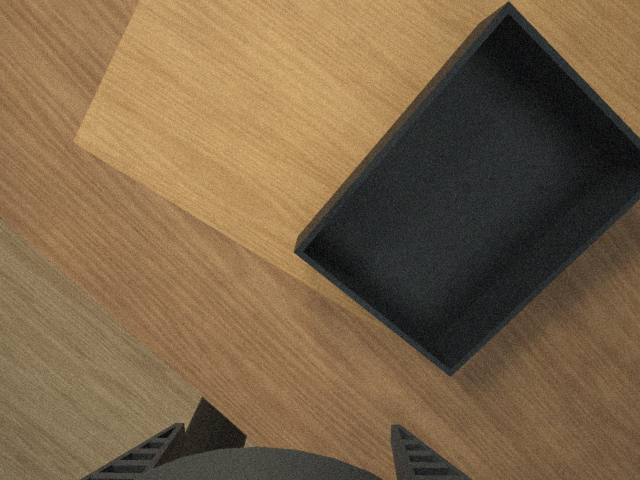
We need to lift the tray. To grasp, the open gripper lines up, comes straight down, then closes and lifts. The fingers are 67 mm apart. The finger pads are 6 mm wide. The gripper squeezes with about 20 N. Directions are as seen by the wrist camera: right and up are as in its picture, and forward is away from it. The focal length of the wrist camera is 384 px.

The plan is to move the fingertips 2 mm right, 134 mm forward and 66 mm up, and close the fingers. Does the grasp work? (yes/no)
yes

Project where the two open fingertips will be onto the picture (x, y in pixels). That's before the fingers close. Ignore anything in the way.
[257, 234] and [356, 234]
